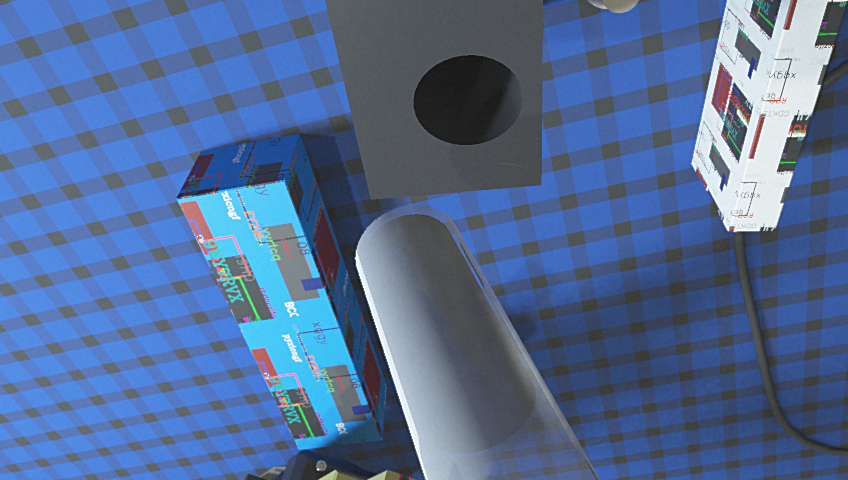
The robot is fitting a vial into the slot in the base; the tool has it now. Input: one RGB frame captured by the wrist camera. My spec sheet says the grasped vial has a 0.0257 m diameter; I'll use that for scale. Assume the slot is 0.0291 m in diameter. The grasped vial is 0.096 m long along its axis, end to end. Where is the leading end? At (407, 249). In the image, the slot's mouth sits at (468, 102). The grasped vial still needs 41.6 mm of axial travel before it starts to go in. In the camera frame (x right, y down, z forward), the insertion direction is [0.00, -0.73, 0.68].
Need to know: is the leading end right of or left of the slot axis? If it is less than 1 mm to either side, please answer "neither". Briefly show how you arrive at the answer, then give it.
Leading end at (407, 249), slot at (468, 102)
Gap along the axis ≈ 41.6 mm
Pushed straight in, it lands at (409, 139)
Its miss has a component of 59.2 px left
Scale that way ≈ 3.67 px/mm
Offset = 59.2 / 3.67 = 16.1 mm
Final answer: Left

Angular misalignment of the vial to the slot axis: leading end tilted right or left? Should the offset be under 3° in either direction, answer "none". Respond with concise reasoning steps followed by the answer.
Leading end at (407, 249)
50 mm back along its center line: (472, 397)
If it were straight, that would be at (404, 441)
The difference has a component of 69.8 px right
At about 5.32 px/mm, that's 69.8 / 5.32 = 13.1 mm
Its tail end leans asin(13.1 / 50) = 15° that way, so its leading end points left
Final answer: Left

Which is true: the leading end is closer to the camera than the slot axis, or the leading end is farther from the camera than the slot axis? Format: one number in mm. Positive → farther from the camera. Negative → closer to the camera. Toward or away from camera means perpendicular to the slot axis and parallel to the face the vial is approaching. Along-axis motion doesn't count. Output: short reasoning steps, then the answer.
Leading end at (407, 249), slot at (468, 102)
Gap along the axis ≈ 41.6 mm
Pushed straight in, it lands at (409, 139)
Its miss has a component of 35.1 px farther from the camera
Scale that way ≈ 2.95 px/mm
Offset = 35.1 / 2.95 = 11.9 mm
Final answer: +11.9

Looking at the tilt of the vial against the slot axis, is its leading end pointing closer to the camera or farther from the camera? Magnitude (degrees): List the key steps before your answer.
If it were straight, the vial would be seen about 48° from end-on
It's seen about 36° from end-on
Its tail end leans 48 - 36 = 12° closer to the camera, so its leading end points farther from the camera
Final answer: Farther, 12°
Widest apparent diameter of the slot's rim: 109 px
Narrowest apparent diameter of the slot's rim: 89 px
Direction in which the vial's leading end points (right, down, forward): [-0.26, -0.53, 0.81]
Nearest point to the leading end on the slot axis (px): (476, 212)
